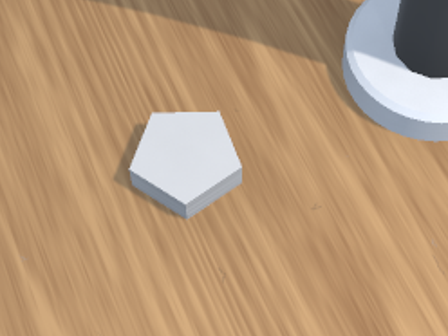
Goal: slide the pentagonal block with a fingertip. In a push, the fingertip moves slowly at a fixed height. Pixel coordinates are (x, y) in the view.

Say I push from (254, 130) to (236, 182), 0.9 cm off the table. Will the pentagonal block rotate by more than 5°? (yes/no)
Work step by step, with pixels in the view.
In the view, it goes mostly down.
The center of mass is at (186, 160).
The push's line passes right of the center of mass.
Pushing down, right of the center of mass, turns it clockwise.
Answer: yes
